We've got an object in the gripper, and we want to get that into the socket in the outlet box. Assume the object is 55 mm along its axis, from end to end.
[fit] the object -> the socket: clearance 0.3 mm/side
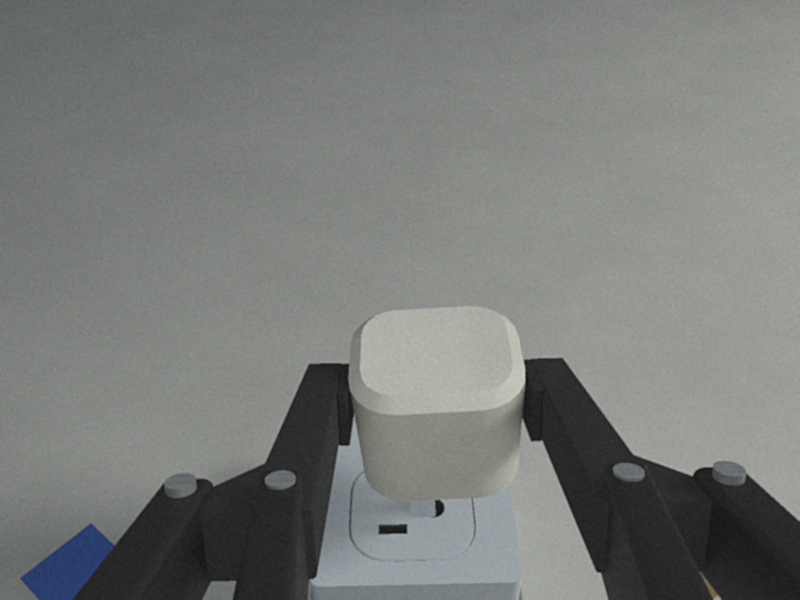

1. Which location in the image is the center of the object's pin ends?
[441, 492]

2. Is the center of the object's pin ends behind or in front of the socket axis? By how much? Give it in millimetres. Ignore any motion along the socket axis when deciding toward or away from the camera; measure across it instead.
0 mm

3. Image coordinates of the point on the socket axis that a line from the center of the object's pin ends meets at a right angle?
[411, 493]

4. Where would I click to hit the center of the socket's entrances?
[411, 508]

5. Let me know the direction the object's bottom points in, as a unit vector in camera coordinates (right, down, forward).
[0.07, 0.74, 0.67]

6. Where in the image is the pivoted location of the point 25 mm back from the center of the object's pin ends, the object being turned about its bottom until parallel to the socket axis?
[443, 430]

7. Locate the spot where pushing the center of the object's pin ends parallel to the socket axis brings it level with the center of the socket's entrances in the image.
[441, 507]

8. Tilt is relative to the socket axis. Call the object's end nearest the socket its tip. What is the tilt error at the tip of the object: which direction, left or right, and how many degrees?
Right, 3°

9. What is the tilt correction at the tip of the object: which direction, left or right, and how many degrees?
Left, 3°

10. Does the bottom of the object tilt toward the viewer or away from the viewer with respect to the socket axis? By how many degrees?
3 degrees away

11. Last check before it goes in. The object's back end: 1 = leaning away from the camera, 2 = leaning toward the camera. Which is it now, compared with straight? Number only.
2

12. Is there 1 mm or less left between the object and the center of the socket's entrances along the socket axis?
no

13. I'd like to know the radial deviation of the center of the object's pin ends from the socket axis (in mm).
8
